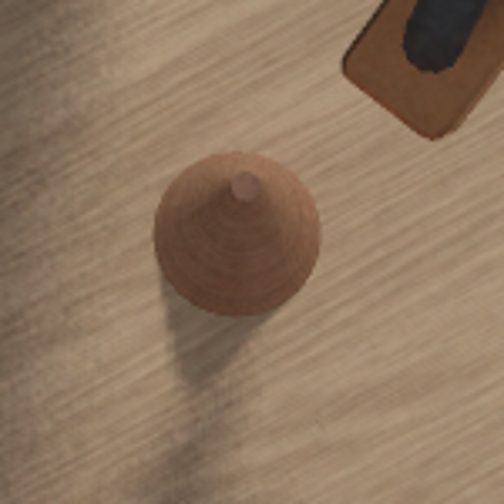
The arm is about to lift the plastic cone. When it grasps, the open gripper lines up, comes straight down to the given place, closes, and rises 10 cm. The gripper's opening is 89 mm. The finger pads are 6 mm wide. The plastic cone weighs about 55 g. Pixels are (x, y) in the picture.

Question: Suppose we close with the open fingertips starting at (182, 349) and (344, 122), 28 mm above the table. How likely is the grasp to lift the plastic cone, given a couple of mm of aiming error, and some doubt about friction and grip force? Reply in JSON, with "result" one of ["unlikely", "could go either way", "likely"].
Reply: {"result": "could go either way"}
